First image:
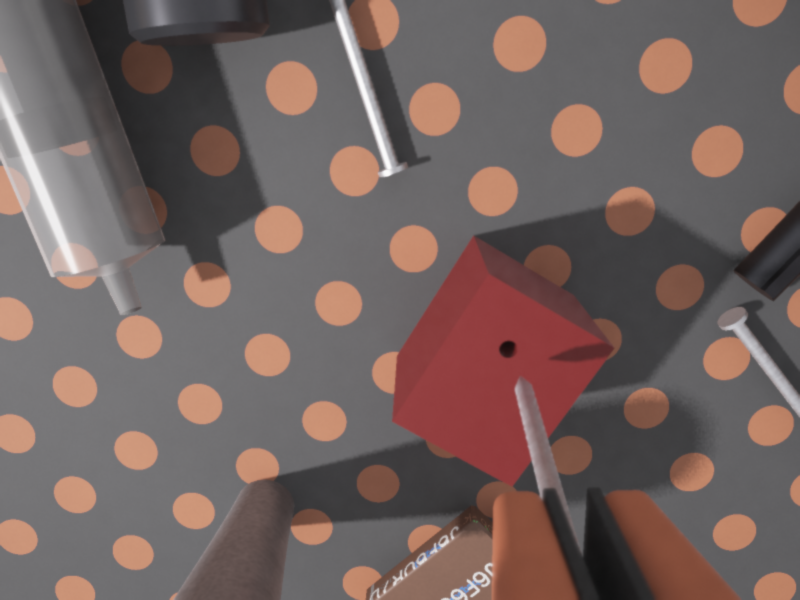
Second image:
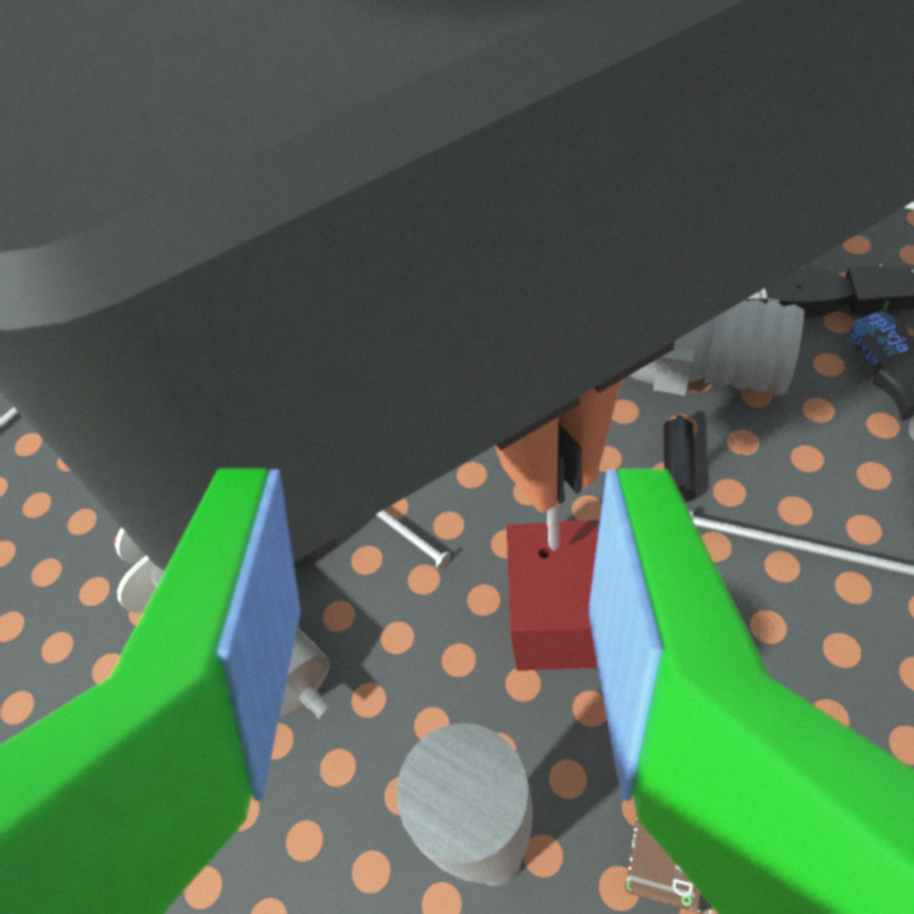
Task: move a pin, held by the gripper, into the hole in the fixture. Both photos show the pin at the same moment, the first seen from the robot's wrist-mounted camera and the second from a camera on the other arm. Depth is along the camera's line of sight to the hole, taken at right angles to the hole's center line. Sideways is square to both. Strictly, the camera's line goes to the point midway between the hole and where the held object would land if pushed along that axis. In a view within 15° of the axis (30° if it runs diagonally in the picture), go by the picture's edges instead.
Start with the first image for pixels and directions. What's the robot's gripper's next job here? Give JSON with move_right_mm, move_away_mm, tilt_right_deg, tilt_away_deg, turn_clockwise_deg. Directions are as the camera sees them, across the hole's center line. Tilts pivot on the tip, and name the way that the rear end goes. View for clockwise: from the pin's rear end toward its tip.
{"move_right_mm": -0.4, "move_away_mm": -3.3, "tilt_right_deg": 2, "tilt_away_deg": -2, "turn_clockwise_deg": 0}
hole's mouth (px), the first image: (508, 349)
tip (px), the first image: (520, 377)
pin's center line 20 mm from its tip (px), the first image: (537, 441)
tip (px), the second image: (554, 550)
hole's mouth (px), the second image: (544, 553)
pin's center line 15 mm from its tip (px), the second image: (553, 527)
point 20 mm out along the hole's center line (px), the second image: (542, 519)
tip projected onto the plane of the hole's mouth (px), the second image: (554, 558)
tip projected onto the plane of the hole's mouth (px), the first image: (516, 365)
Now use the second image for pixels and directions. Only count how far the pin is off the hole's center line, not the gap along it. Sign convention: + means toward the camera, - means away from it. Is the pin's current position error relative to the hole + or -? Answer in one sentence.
The error is +.
